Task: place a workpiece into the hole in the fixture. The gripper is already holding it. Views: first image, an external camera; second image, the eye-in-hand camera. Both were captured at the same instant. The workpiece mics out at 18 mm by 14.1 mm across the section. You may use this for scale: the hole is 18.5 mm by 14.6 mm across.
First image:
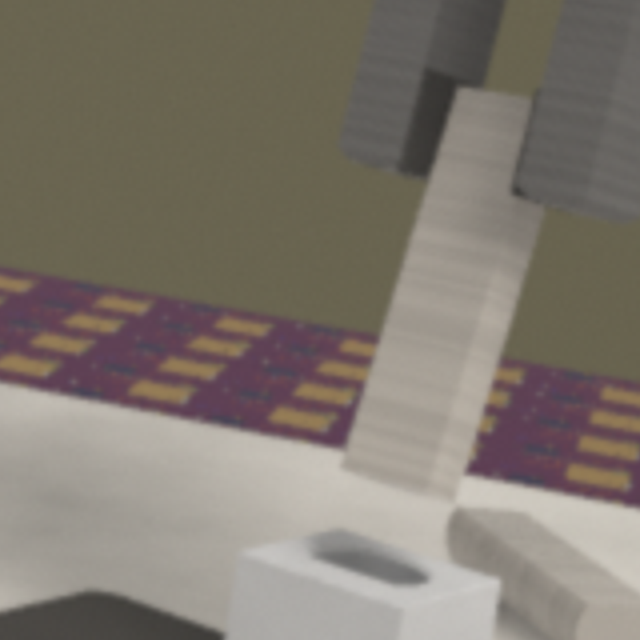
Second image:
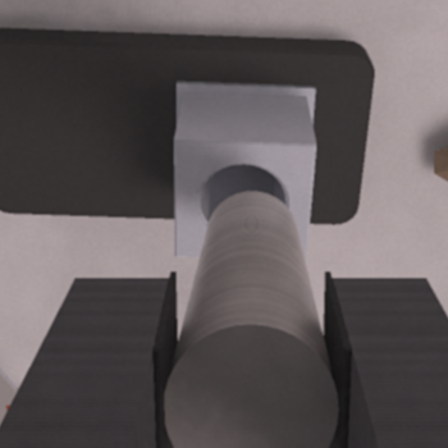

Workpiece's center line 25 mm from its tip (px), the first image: [444, 332]
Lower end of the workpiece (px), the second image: [252, 236]
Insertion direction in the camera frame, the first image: [-0.11, 0.98, 0.17]
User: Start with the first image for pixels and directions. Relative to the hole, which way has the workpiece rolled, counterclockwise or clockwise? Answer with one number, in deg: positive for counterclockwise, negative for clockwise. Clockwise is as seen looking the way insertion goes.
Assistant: 2
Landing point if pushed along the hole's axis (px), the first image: [383, 567]
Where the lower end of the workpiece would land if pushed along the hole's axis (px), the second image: [251, 200]
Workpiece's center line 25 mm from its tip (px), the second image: [251, 280]
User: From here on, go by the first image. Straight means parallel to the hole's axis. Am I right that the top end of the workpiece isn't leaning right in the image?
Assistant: No
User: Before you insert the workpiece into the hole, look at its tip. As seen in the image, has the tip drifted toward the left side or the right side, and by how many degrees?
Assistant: The left side, 8 degrees
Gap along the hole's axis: 13.5 mm
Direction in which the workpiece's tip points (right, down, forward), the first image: [-0.32, 0.95, -0.08]
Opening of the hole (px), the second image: [242, 203]
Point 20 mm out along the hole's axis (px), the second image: [242, 261]
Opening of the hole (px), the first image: [369, 565]
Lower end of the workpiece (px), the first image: [397, 485]
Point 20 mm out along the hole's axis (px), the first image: [389, 441]
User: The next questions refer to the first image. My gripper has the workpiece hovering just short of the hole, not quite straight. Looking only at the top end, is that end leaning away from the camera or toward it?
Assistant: Away from the camera.
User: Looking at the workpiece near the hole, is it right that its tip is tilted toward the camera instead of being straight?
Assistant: Yes
